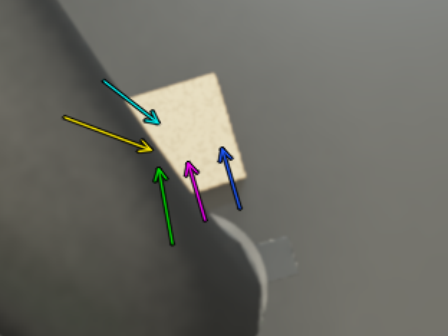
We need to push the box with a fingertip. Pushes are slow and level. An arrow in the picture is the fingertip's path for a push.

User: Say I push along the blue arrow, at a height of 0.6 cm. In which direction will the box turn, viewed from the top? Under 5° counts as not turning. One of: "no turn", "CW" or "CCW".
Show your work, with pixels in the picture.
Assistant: The push goes from [240, 208] to [222, 148].
In the picture, it goes mostly up.
The center of mass is at [180, 140].
The push's line passes right of the center of mass.
Pushing up, right of the center of mass, turns it counterclockwise.
Answer: CCW
